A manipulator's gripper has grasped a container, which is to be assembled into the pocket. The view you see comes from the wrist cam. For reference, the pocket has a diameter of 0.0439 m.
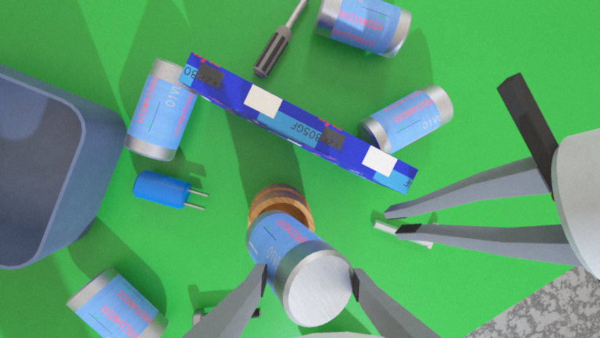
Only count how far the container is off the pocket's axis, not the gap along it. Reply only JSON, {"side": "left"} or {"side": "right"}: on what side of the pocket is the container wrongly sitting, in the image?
{"side": "left"}
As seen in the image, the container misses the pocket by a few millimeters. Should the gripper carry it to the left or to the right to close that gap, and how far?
To the right, 7.5 mm
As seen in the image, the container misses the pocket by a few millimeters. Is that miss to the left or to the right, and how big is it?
To the left, 7.5 mm
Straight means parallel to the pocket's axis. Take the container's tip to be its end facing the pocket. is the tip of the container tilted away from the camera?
no
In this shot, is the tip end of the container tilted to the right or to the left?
It's tilted to the left.
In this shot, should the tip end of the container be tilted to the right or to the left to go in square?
It should be tilted to the right.
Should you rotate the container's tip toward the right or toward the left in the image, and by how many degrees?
Toward the right, 19°
